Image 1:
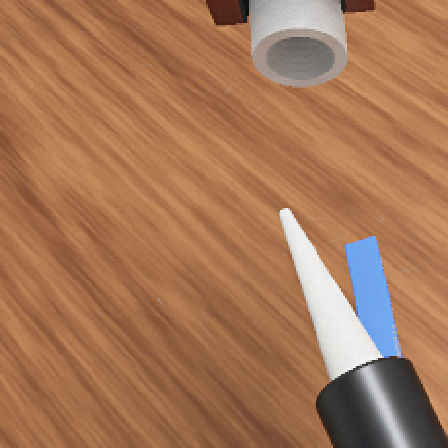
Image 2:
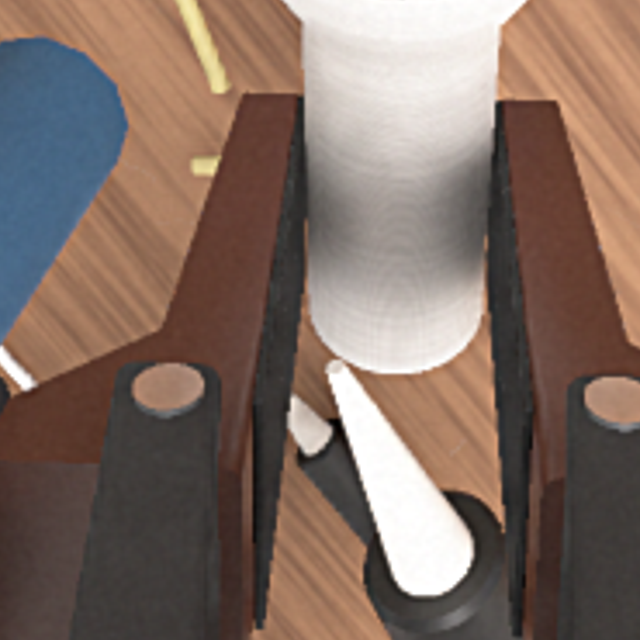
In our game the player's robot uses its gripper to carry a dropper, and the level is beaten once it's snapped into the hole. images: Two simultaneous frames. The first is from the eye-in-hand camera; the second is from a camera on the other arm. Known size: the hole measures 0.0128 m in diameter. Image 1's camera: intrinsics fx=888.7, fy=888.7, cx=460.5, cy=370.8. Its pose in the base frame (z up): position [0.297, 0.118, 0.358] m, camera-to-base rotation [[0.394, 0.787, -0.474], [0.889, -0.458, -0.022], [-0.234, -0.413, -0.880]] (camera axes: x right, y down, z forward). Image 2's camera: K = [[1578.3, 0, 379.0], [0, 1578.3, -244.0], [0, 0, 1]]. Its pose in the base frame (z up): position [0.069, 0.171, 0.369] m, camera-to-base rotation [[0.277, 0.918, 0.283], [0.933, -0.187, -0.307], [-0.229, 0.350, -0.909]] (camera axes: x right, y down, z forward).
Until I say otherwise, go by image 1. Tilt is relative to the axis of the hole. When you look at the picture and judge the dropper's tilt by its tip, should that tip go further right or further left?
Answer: The tip should go further right.

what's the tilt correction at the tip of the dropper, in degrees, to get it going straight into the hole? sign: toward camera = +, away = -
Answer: +4.1°

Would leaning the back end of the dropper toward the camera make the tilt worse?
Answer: Yes

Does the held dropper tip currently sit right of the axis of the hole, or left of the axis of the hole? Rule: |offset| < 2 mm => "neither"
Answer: left

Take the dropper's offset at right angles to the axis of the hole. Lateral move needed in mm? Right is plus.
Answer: 5 mm

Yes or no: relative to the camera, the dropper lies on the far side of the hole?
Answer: Yes

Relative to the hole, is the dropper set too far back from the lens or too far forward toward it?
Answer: Too far back from the lens, 12 mm.
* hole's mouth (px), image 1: x=300, y=58
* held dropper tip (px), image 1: x=284, y=212
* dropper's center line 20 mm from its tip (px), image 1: x=325, y=302
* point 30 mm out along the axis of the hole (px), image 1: x=311, y=206
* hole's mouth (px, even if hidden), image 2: x=395, y=299
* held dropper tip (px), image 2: x=335, y=367
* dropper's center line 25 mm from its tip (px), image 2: x=403, y=498
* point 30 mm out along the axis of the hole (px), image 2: x=391, y=483
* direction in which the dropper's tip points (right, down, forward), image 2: [-0.31, -0.82, -0.48]
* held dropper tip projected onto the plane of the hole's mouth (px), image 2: x=334, y=213
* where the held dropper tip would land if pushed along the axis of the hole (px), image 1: x=276, y=96

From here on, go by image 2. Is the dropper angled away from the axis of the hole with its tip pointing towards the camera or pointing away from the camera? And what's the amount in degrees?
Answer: 1.8 degrees away

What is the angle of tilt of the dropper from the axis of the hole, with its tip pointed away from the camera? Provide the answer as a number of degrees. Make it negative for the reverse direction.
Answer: 1.8

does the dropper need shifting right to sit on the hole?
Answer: yes
